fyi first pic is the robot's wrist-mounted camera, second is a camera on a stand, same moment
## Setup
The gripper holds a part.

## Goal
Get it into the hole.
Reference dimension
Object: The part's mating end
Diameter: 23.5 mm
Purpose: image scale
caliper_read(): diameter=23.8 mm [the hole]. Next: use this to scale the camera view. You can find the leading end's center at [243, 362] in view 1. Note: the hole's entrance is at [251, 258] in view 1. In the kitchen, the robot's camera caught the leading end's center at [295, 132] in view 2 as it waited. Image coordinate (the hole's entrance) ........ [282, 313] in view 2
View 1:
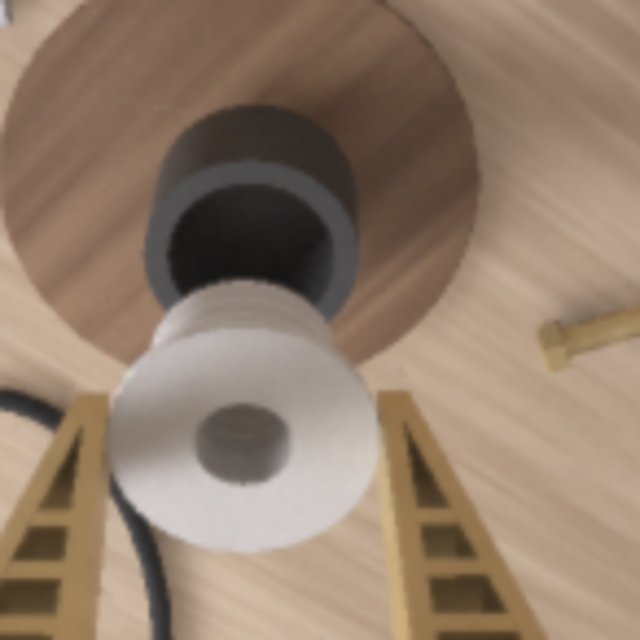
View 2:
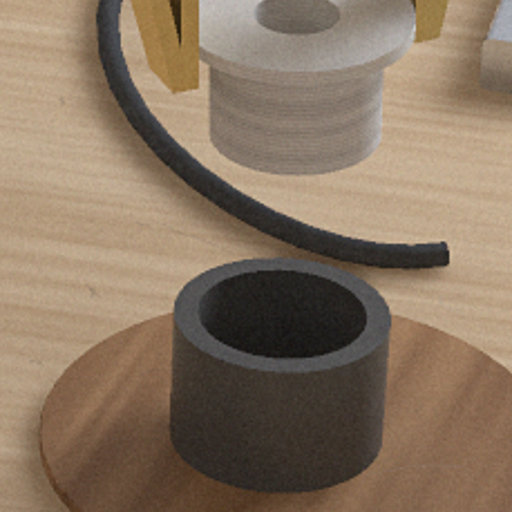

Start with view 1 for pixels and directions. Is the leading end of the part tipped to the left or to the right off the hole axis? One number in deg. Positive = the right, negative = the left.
-2

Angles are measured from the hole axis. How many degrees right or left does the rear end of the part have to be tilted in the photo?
2° left.

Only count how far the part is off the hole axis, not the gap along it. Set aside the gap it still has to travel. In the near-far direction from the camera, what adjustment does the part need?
Move it farther from the camera.

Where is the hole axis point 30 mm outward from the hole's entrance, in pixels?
[242, 372]

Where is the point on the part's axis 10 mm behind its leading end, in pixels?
[243, 407]

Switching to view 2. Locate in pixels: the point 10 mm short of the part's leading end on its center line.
[296, 66]

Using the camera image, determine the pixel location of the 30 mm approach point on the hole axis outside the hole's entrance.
[293, 125]

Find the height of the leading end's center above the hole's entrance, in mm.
29.6

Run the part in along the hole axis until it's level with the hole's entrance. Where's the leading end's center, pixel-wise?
[284, 318]

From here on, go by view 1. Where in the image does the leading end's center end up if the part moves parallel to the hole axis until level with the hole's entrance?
[252, 251]

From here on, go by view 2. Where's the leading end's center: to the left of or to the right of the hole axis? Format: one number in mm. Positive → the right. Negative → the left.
0.3

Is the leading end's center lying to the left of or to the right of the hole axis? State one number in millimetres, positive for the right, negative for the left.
0.3

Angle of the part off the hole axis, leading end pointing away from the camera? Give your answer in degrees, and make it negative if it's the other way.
1

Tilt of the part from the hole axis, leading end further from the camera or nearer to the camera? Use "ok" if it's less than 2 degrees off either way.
ok
